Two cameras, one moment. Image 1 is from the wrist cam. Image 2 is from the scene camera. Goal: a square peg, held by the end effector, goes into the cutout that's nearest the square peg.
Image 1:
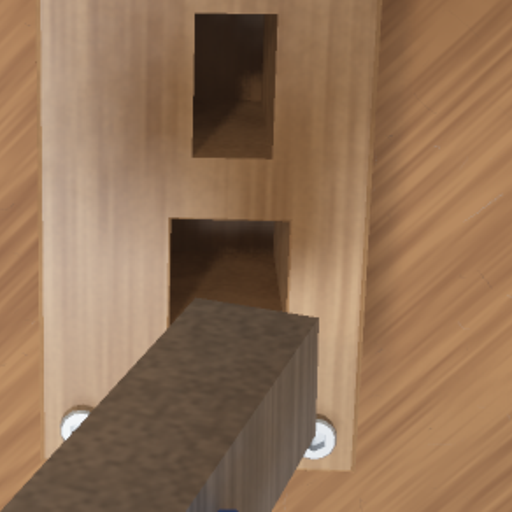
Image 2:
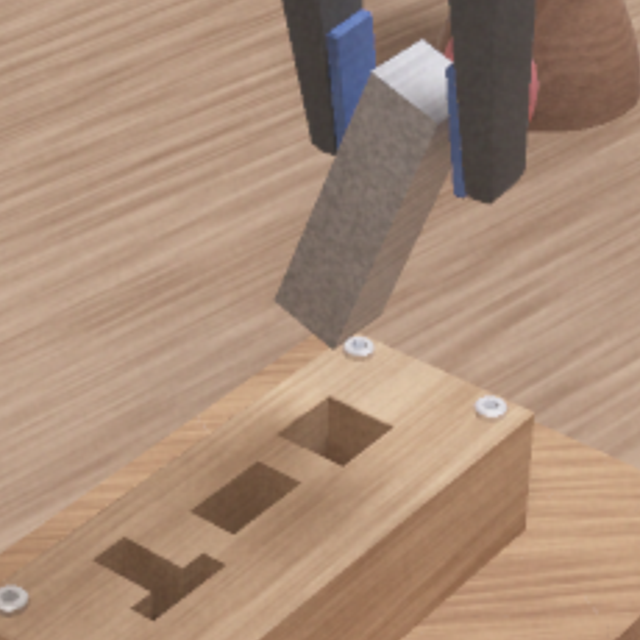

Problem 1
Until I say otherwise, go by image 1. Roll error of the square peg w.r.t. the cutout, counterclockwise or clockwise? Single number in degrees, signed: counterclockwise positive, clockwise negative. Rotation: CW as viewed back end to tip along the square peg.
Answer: +1

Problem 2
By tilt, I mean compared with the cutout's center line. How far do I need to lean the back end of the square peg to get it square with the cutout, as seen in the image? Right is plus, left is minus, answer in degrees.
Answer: 20°

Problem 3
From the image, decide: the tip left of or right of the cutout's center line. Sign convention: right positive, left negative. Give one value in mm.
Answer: +2.0
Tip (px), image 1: (255, 365)
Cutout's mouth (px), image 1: (228, 276)
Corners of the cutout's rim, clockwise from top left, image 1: (170, 219), (290, 222), (285, 331), (168, 328)
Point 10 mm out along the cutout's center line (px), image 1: (231, 310)
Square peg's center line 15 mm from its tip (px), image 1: (206, 432)
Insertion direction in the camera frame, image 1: [0.08, -0.26, 0.96]
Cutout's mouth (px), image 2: (335, 429)
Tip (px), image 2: (327, 308)
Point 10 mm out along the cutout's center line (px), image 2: (336, 381)
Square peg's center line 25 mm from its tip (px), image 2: (374, 203)
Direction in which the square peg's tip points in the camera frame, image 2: [-0.32, 0.67, 0.67]
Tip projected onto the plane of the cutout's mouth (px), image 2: (325, 425)
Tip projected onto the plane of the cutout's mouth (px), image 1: (245, 275)

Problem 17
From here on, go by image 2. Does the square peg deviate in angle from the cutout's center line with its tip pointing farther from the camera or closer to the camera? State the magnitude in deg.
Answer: 12 degrees farther

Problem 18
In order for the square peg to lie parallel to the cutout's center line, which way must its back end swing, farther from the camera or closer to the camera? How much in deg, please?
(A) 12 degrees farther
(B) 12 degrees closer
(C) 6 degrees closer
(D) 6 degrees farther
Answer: A
